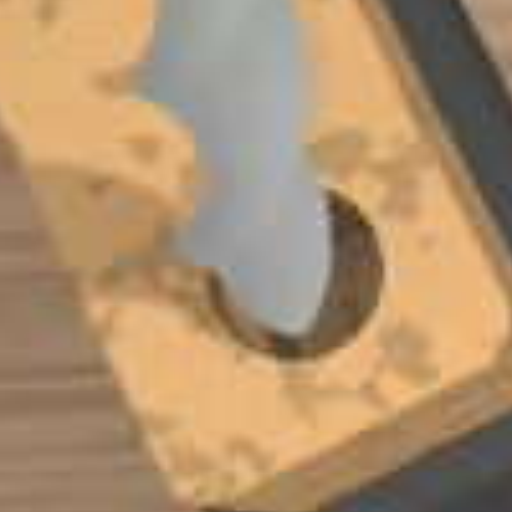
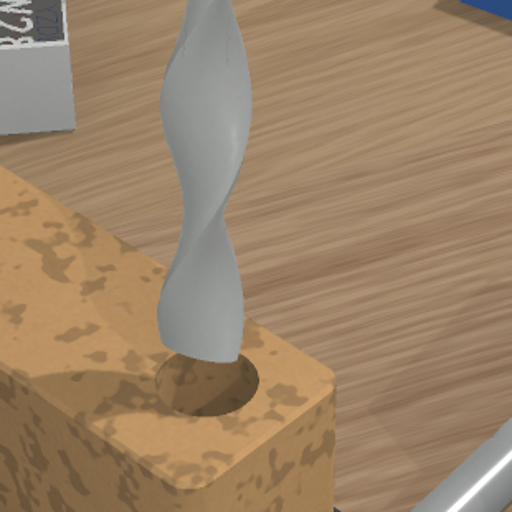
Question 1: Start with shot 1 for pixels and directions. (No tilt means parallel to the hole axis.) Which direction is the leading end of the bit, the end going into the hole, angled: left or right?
left
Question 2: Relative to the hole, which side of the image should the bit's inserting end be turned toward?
Right
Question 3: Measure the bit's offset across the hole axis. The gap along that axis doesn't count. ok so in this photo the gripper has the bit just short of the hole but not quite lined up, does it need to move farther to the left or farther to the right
farther to the right
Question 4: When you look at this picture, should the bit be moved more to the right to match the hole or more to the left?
right
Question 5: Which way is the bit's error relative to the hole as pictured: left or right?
Left
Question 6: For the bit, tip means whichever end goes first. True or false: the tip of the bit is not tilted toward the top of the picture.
True
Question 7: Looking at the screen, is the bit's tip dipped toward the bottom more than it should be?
Yes
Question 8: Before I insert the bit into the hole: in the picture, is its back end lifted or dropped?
Lifted
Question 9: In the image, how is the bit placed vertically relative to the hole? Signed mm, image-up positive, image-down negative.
-1 mm
